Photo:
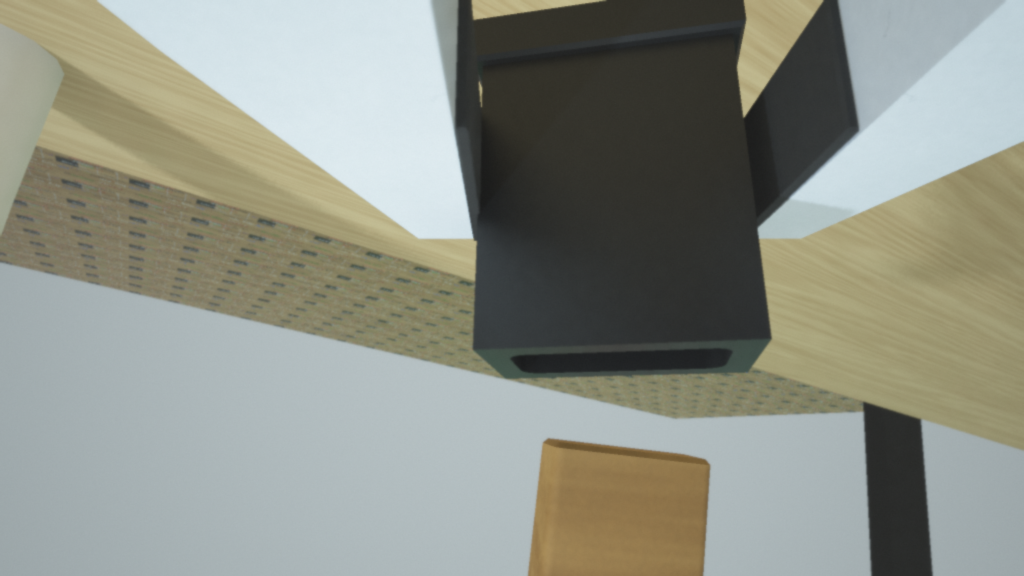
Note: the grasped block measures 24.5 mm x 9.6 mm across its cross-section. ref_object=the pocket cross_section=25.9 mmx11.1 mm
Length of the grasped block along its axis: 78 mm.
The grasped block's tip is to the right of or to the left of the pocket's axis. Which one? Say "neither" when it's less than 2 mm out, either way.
neither

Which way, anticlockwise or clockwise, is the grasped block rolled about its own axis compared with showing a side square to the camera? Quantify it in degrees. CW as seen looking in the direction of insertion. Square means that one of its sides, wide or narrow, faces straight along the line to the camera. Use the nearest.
clockwise, 21°

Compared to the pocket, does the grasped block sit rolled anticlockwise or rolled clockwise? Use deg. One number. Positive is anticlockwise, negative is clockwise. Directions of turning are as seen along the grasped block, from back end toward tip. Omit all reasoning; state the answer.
-23

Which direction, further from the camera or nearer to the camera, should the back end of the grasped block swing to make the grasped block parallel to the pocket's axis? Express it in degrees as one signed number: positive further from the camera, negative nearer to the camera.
-8

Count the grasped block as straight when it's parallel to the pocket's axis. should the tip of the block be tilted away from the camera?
yes

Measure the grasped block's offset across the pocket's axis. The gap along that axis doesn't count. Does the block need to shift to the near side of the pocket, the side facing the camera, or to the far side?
near

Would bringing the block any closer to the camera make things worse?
No

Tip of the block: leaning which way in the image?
Right

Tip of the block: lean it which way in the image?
Left
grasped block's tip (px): (625, 448)
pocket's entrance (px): (618, 362)
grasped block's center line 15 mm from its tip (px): (616, 551)
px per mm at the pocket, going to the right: 8.3
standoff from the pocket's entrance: 8 mm
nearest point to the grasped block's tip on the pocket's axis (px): (621, 431)
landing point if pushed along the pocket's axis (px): (622, 394)
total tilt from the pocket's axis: 11°
